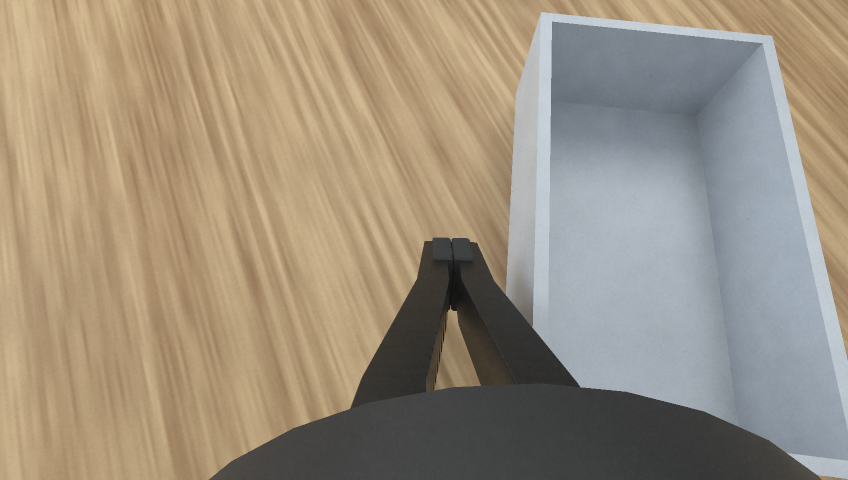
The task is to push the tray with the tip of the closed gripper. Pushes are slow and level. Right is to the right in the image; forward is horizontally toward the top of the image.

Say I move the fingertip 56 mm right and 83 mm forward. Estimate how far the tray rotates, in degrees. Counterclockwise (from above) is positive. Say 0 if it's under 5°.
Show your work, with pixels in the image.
The push goes from (449, 262) to (585, 65).
In the image, it goes mostly up.
The center of mass is at (633, 235). Projected to the push's height, it's at (641, 227).
The push's line passes left of the center of mass.
Pushing up, left of the center of mass, turns it clockwise.
Answer: -14
